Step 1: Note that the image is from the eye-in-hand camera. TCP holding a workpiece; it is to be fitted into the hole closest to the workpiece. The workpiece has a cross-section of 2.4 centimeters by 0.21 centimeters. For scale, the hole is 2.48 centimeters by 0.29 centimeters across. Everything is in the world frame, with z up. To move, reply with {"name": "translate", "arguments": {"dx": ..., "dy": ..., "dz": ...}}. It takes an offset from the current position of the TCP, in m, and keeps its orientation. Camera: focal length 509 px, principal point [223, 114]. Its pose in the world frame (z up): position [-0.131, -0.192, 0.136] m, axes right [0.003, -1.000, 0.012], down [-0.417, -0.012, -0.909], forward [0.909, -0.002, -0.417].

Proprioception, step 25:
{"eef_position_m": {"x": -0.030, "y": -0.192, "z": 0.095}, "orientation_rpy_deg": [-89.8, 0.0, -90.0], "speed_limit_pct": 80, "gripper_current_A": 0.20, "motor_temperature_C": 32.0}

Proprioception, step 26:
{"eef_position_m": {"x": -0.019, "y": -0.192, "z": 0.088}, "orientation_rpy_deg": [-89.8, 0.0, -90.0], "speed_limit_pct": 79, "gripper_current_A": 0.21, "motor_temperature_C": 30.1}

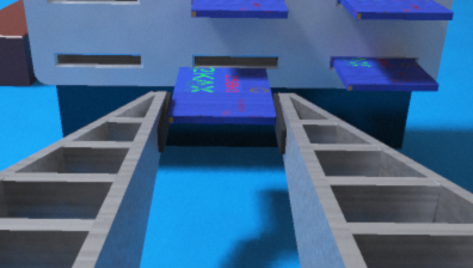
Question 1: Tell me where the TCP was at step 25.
{"x": -0.030, "y": -0.192, "z": 0.095}

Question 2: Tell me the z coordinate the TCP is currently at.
0.088

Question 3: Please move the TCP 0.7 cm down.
{"name": "translate", "arguments": {"dx": 0.000, "dy": 0.000, "dz": -0.007}}
